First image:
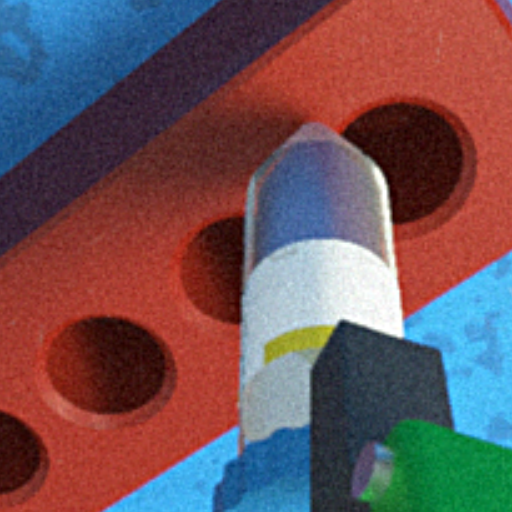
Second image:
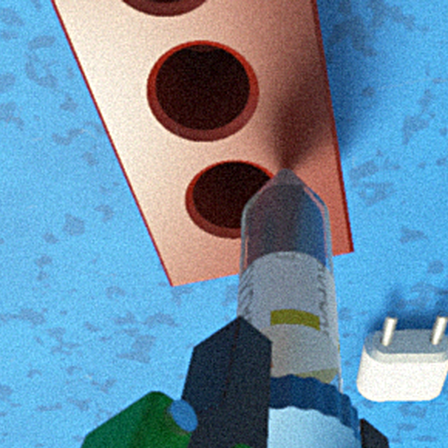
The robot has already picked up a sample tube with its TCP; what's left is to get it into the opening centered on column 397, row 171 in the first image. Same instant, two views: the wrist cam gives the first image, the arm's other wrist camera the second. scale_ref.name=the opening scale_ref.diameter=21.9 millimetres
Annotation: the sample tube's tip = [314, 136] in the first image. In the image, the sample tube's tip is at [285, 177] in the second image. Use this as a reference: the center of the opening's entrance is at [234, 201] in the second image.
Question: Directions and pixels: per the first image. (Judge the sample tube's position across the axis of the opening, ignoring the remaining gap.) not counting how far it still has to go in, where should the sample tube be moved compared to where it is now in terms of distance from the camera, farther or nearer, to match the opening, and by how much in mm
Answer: farther, 10.4 mm
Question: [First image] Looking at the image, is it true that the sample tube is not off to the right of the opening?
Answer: Yes
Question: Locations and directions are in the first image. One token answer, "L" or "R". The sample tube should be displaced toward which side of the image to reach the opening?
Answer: R
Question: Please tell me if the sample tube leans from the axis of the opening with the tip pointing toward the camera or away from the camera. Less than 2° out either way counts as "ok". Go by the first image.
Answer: toward
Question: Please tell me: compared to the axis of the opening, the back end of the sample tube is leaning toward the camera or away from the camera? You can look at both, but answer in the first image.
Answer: away
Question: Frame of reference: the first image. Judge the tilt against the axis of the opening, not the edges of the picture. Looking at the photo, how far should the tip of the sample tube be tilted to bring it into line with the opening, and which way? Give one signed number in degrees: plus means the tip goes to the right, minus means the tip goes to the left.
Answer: -3.3°
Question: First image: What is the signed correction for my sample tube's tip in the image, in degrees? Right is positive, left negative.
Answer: -3.3°
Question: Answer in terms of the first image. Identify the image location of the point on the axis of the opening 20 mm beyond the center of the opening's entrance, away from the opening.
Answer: [412, 232]
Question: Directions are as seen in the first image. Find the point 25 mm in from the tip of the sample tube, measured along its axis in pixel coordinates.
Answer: [317, 227]
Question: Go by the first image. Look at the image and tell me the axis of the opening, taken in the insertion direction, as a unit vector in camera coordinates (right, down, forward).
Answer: [-0.01, -0.61, 0.79]
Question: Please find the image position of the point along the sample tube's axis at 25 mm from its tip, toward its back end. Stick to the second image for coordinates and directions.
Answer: [286, 239]
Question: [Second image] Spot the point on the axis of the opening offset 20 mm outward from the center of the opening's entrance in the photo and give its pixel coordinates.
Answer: [236, 254]
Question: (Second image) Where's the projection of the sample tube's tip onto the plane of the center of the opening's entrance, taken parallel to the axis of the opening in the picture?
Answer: [284, 171]
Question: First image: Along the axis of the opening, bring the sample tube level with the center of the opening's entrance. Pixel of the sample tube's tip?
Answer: [313, 129]
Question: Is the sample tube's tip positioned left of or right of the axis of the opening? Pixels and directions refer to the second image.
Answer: right
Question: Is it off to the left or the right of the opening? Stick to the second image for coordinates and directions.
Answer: right
